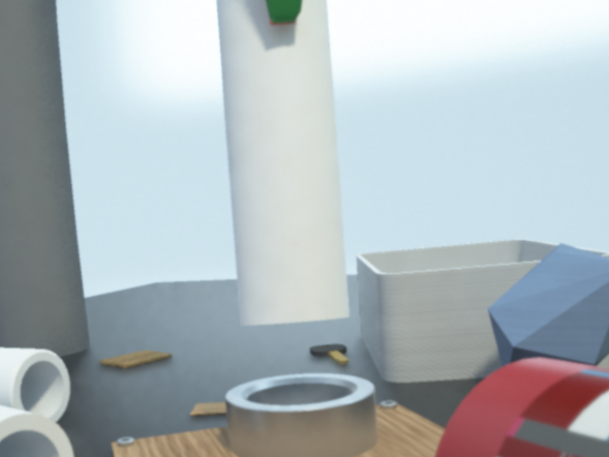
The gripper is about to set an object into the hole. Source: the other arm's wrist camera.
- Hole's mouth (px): (298, 390)
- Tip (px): (294, 320)
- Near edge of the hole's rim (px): (299, 403)
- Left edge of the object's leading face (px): (240, 325)
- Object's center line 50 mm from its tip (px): (283, 178)
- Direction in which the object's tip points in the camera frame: [0.08, 0.99, 0.06]
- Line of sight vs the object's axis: 89°
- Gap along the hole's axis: 0.028 m
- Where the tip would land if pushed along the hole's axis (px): (299, 396)
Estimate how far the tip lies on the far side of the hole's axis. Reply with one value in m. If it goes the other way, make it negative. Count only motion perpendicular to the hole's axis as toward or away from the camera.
-0.009
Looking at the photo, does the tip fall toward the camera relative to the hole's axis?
Yes
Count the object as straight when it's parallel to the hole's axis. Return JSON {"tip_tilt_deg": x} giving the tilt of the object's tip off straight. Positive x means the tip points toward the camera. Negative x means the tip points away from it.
{"tip_tilt_deg": 7}
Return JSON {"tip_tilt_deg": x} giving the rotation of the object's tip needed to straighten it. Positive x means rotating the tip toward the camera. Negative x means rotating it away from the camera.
{"tip_tilt_deg": -7}
